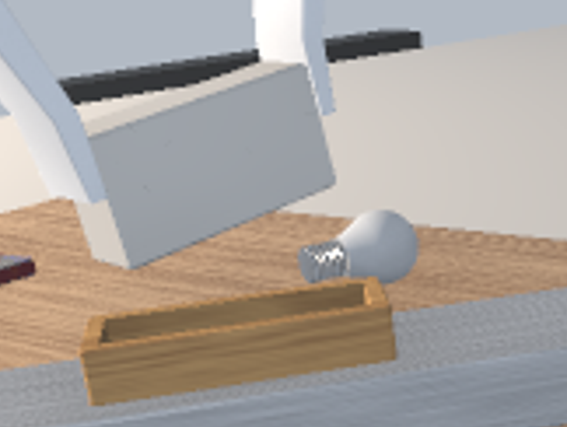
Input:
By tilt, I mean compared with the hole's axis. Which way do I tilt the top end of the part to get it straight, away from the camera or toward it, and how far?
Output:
Away from the camera, 3 degrees
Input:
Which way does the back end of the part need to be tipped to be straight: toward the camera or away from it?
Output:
The back end needs to be tipped away from the camera.
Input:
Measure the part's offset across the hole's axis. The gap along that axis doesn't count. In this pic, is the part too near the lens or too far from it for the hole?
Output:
Too far
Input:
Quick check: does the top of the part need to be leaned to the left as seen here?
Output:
No.
